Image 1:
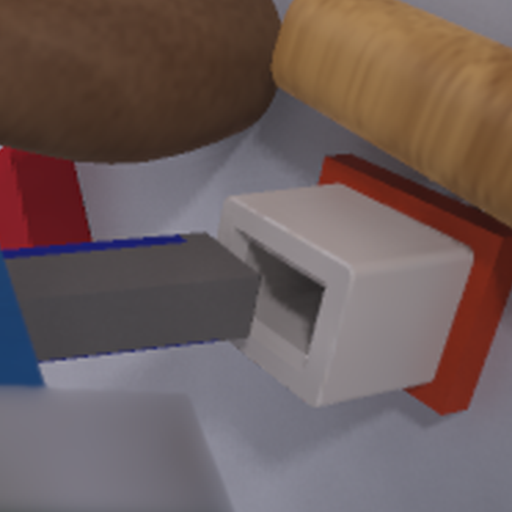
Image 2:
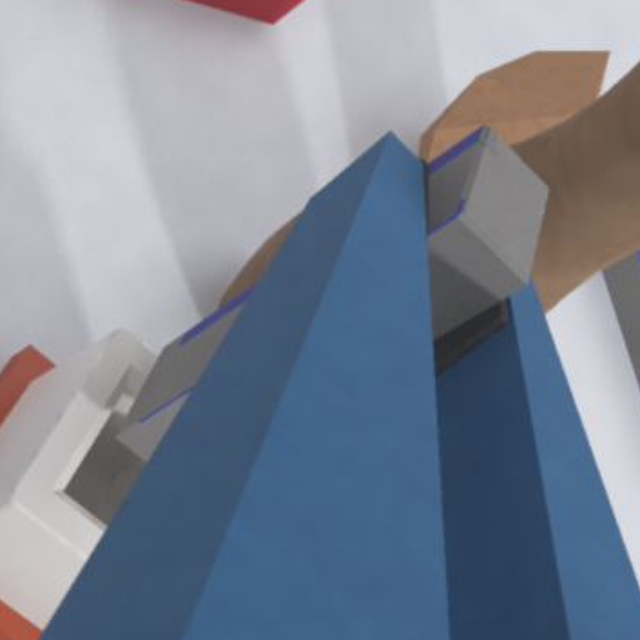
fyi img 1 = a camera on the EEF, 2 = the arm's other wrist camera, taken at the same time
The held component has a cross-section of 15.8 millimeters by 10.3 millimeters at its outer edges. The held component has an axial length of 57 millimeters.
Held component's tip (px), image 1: (229, 282)
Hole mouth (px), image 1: (267, 297)
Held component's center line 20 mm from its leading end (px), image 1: (108, 295)
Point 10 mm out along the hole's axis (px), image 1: (211, 307)
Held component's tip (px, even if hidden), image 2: (168, 417)
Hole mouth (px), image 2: (137, 461)
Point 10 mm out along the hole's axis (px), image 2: (184, 438)
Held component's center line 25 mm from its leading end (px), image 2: (299, 333)
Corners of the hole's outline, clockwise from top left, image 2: (134, 383), (199, 437), (141, 543), (70, 487)
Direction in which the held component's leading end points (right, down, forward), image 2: [-0.70, 0.46, 0.55]
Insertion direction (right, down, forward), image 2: [-0.68, 0.37, 0.63]
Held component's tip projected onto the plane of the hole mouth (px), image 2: (158, 422)
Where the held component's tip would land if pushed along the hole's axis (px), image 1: (241, 281)
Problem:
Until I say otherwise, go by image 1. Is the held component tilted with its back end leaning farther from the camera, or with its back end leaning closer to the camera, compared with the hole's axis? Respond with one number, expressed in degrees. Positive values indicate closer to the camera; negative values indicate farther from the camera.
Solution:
-6
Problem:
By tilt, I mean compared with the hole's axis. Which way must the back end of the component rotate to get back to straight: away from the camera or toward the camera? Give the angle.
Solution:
Toward the camera, 6°
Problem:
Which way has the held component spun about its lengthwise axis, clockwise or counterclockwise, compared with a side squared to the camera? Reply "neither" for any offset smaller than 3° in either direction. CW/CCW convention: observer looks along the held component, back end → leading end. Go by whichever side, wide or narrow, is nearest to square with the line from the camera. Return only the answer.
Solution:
Clockwise
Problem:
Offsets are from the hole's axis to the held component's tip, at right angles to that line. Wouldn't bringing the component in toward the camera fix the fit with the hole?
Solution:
Yes
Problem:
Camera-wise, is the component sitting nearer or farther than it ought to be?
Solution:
farther
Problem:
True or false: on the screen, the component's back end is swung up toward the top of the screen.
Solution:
True
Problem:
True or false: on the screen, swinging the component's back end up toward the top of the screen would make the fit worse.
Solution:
True
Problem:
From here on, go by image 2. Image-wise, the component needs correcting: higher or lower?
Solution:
Lower
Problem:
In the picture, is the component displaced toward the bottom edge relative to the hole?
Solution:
No
